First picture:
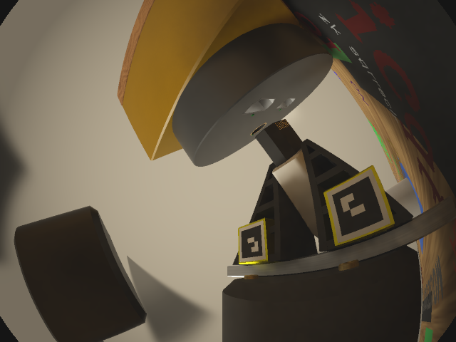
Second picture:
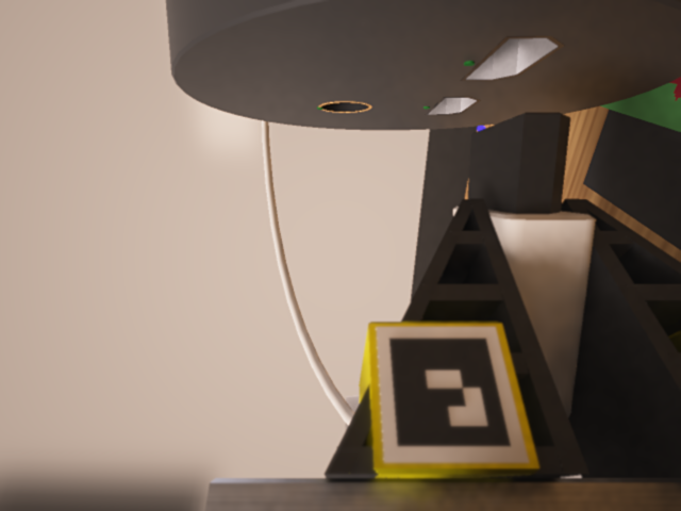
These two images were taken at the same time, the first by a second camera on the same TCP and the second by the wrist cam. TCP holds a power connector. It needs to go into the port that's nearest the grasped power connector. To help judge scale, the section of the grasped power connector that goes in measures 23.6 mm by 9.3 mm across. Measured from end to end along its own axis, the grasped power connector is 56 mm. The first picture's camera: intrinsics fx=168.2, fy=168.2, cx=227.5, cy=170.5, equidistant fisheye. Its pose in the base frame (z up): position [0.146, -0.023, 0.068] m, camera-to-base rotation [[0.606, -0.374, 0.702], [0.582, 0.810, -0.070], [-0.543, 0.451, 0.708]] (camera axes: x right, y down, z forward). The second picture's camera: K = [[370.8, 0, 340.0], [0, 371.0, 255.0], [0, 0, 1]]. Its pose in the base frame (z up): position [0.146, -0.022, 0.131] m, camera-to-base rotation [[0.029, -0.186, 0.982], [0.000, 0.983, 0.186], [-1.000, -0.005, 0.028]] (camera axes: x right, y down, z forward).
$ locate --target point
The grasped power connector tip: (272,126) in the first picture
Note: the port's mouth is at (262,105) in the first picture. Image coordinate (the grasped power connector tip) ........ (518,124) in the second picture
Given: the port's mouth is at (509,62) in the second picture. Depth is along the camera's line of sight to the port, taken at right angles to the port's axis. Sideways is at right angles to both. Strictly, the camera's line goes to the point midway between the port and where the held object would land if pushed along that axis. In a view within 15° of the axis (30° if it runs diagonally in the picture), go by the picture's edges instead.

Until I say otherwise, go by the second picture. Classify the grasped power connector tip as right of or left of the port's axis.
Right

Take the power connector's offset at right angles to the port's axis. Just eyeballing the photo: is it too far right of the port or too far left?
It's too far right.

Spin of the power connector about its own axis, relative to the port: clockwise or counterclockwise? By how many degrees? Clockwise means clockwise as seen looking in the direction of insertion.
Clockwise, 2°

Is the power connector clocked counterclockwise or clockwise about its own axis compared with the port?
Clockwise

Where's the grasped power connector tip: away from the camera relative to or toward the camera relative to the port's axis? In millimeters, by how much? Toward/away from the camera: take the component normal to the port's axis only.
Toward, 6.0 mm

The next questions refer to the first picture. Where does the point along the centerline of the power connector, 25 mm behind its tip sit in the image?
(304,170)

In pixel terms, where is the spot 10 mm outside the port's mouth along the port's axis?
(274,120)

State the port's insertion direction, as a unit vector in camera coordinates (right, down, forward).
[-0.58, -0.81, 0.07]

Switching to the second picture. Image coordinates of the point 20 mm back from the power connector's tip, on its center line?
(509,231)

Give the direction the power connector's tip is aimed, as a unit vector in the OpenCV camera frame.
[0.00, -0.98, -0.19]

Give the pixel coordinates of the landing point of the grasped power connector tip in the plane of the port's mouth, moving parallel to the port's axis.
(525,50)

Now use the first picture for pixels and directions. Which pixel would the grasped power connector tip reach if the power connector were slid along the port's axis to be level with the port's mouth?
(256,105)

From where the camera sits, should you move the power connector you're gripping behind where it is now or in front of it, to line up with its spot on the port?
Behind

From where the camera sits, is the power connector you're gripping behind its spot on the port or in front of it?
In front
